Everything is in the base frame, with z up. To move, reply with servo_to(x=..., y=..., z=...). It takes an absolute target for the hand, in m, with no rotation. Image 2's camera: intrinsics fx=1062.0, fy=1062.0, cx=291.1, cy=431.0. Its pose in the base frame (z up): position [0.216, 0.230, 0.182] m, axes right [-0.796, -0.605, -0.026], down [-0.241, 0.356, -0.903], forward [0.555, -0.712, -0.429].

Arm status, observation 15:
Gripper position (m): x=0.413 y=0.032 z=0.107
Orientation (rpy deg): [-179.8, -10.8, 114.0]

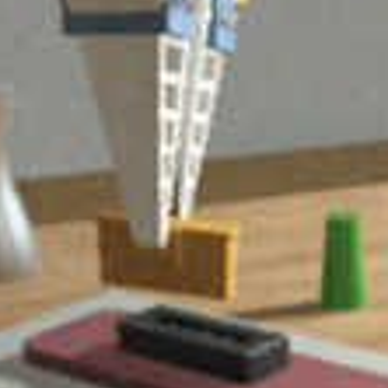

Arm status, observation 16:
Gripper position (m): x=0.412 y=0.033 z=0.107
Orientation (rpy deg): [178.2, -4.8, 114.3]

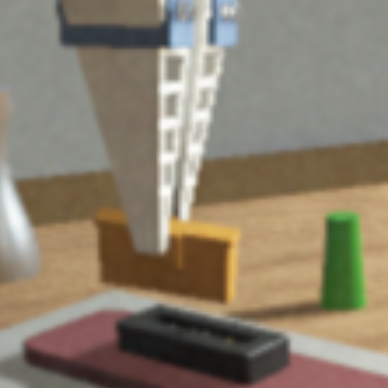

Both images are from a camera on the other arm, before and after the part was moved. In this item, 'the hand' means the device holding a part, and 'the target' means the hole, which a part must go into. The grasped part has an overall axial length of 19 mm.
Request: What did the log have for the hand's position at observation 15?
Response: x=0.413 y=0.032 z=0.107

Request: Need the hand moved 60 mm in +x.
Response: servo_to(x=0.472, y=0.033, z=0.107)
